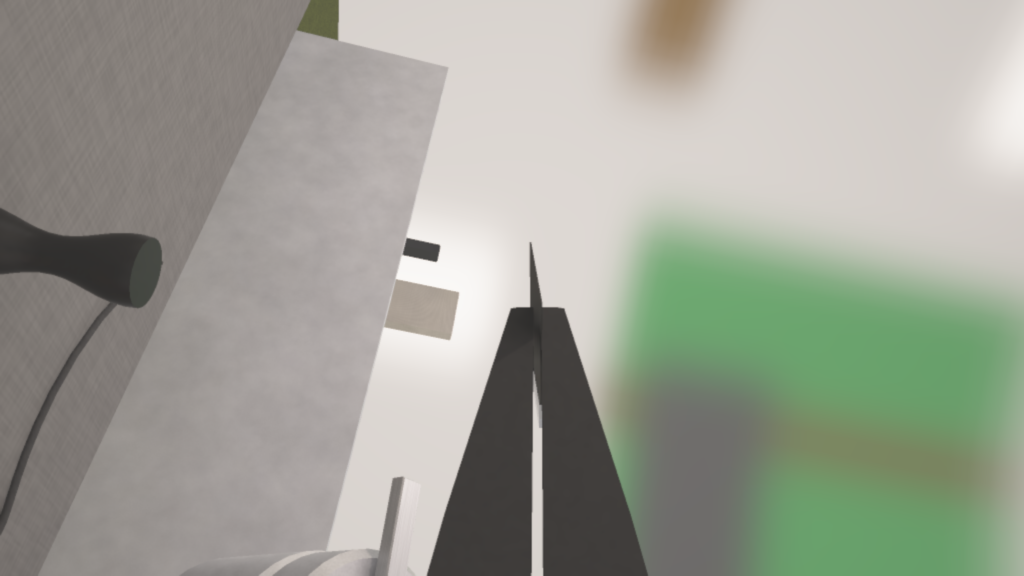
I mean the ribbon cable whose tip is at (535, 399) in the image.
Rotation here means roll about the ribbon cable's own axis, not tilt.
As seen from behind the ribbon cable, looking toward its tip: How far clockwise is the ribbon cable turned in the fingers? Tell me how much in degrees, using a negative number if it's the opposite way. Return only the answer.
-8.0
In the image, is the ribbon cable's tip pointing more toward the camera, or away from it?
Away
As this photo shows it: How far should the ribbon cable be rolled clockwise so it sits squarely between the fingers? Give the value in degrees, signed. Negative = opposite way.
8.0
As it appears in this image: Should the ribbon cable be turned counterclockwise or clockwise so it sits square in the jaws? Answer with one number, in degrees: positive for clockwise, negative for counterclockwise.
8.0
